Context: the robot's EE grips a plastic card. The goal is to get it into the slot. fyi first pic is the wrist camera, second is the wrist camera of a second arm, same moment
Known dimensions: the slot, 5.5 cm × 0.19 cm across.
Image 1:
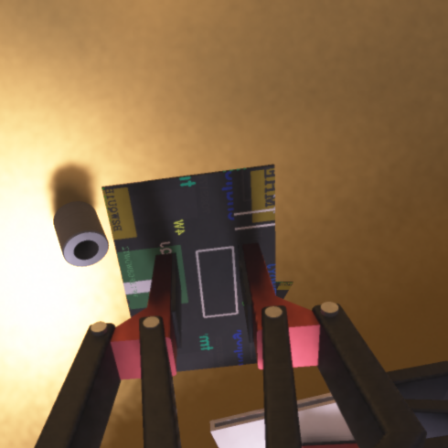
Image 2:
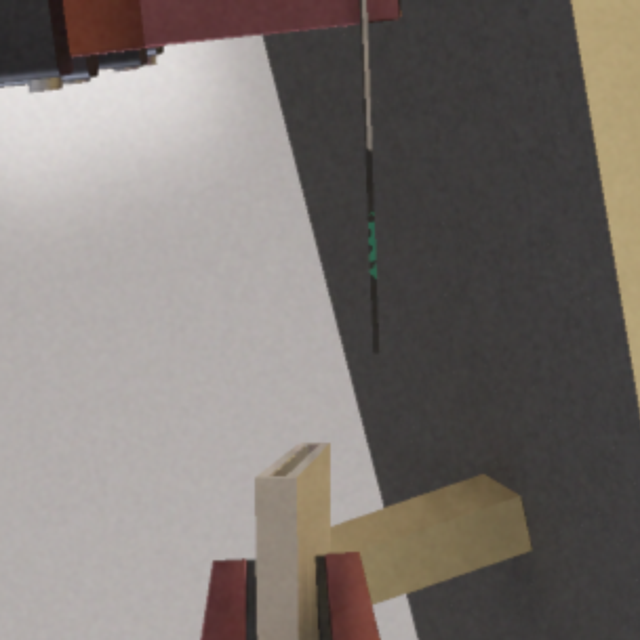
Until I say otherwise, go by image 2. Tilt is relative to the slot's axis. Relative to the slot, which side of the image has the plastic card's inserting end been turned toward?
Right
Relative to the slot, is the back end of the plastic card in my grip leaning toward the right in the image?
No
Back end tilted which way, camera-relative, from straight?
Toward the camera.
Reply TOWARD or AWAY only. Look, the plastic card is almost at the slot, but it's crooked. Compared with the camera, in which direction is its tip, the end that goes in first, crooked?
AWAY
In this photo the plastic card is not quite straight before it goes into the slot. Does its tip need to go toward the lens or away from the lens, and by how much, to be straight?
Toward the lens, 14°
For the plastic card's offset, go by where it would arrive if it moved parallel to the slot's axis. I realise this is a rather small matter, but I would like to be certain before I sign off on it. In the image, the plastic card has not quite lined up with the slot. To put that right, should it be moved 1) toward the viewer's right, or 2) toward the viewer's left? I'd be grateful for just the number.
2
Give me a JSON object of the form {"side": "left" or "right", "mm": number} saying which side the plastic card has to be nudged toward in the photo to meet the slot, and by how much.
{"side": "left", "mm": 12.0}
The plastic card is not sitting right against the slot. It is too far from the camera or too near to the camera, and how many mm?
Too far from the camera, by 20.9 mm.
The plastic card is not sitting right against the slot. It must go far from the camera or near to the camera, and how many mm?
Near to the camera, by 20.9 mm.
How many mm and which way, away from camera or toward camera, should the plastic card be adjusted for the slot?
20.9 mm toward the camera.
